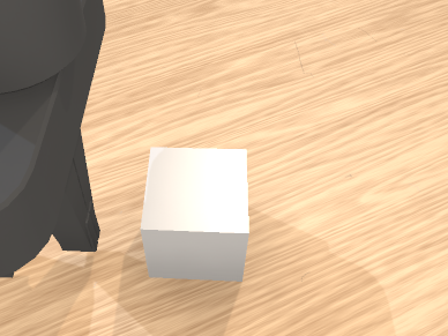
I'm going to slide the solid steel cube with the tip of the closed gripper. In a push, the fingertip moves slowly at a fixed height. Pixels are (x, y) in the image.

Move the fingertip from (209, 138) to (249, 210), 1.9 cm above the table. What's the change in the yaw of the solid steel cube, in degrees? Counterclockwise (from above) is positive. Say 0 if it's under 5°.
-40
